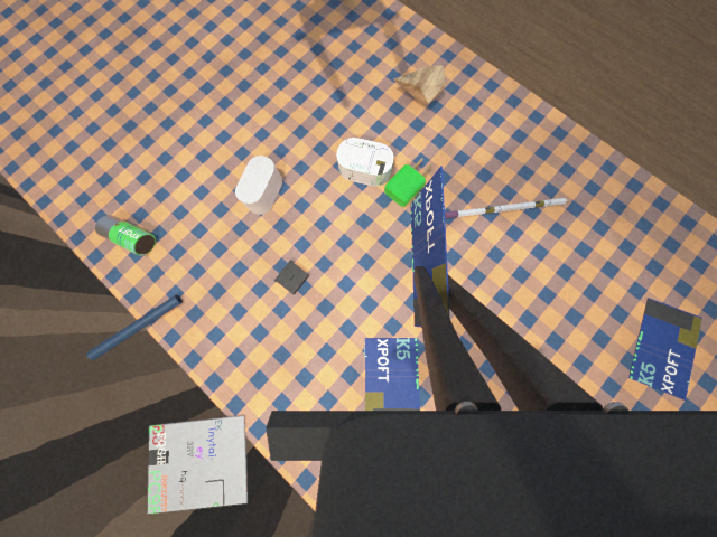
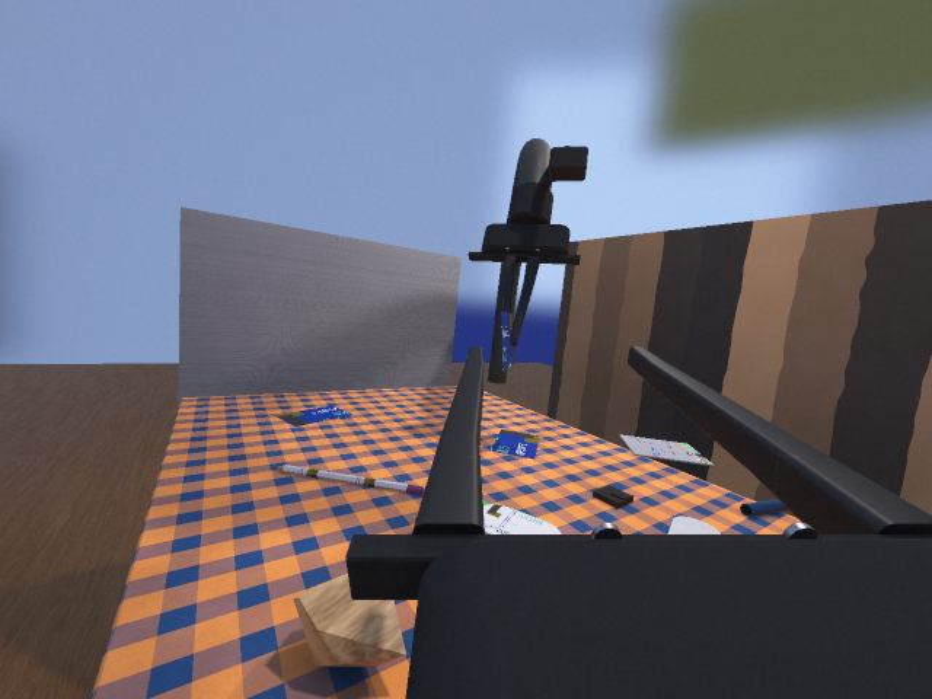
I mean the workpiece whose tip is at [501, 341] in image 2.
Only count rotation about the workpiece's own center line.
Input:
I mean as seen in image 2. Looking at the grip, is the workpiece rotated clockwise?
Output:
No

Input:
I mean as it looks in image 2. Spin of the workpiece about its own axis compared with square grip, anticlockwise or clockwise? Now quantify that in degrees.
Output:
Anticlockwise, 7°
